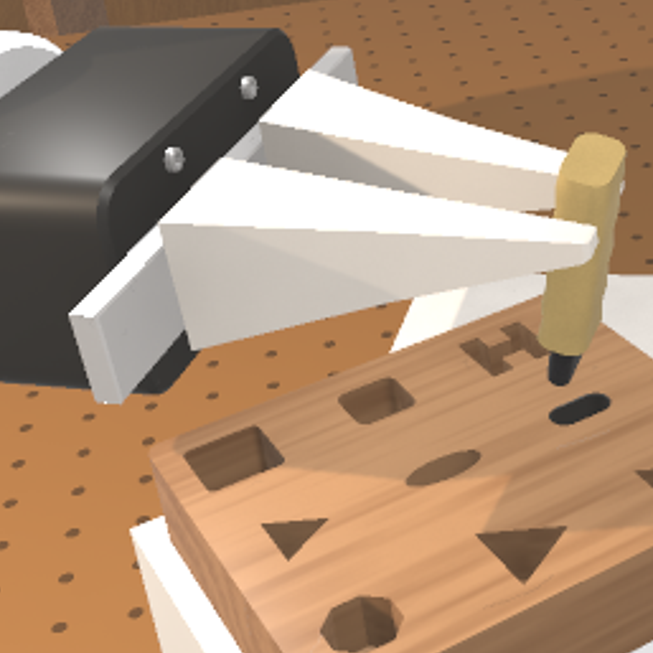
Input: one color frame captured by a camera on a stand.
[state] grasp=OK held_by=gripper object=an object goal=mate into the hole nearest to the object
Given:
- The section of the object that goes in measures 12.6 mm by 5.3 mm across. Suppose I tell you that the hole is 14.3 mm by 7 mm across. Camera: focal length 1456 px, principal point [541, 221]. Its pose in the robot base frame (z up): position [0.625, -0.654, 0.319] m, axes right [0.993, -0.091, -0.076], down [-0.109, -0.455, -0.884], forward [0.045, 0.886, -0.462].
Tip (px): [564, 366]
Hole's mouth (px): [580, 408]
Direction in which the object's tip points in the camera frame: [-0.08, 0.75, 0.66]
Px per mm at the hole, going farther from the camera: 2.7
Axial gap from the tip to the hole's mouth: 8.7 mm
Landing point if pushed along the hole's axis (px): [567, 399]
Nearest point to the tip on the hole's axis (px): [577, 375]
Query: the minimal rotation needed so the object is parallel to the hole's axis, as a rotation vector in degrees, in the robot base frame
[-15, -8, 0]
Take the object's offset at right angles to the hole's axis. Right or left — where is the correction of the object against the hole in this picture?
Right
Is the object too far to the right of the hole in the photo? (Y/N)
N
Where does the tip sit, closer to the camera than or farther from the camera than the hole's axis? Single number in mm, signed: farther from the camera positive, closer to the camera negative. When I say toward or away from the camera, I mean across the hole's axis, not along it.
3.7
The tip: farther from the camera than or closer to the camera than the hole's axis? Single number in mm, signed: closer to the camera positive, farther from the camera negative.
-3.7
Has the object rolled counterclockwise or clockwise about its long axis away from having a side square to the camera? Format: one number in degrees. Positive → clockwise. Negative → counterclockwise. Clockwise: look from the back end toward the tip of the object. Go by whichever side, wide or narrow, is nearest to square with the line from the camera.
13
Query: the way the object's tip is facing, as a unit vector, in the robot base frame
[-0.13, 0.25, -0.96]
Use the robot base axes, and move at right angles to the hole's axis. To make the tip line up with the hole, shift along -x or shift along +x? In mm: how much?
2.4 mm +x
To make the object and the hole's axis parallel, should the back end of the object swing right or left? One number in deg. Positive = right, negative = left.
-9
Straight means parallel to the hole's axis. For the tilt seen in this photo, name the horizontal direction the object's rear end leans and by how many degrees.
Right, 9°
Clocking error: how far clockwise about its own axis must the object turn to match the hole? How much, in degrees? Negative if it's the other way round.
38
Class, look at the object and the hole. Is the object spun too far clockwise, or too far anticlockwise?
anticlockwise
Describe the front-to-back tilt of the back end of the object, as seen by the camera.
Leaning toward the camera
